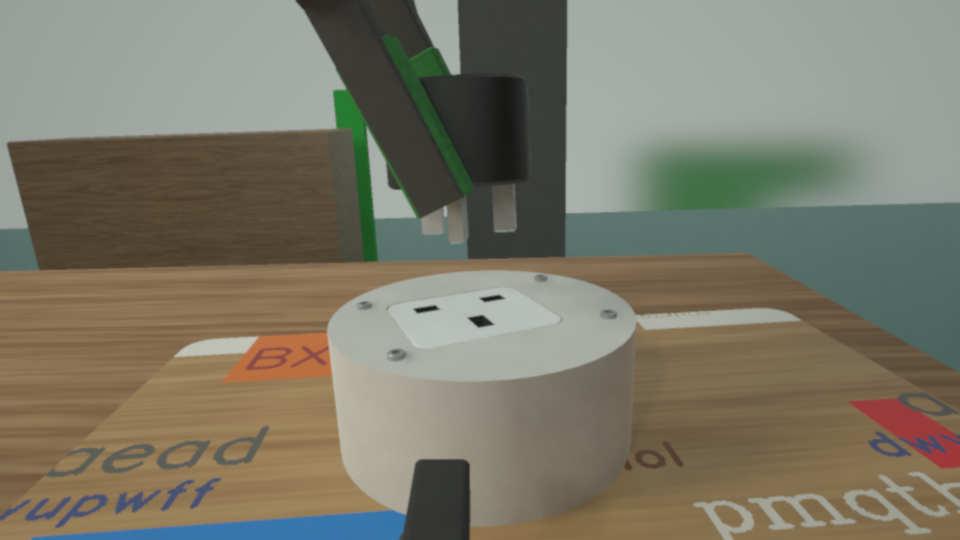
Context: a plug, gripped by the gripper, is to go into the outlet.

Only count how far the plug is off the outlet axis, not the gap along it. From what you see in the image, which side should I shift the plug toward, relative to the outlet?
The right
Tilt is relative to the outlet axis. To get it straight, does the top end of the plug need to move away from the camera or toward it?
Toward
